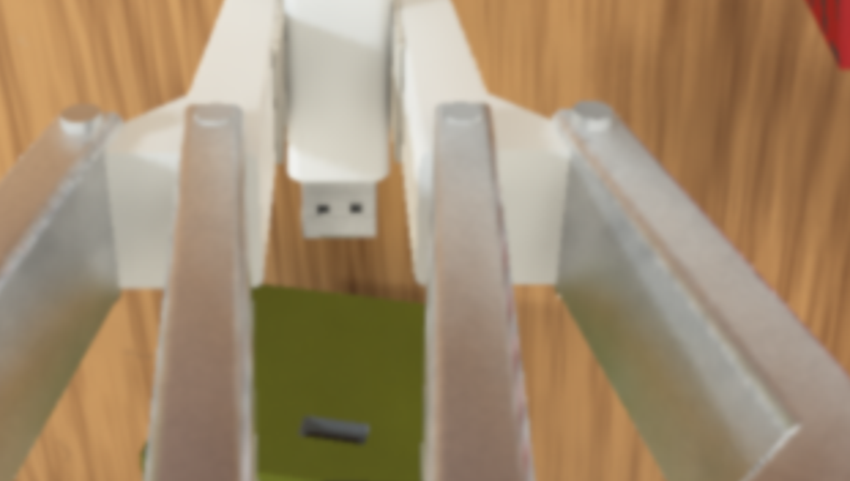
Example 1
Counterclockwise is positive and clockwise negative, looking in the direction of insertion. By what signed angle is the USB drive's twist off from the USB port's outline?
+12°

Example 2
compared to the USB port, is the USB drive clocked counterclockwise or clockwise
counterclockwise

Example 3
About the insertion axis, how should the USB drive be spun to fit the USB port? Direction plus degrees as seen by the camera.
CW 12°

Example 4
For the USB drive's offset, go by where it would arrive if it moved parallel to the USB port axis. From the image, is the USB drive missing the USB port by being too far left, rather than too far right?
No

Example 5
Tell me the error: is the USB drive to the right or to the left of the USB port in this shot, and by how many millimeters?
To the right, 1.1 millimeters

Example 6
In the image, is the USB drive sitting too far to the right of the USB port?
Yes
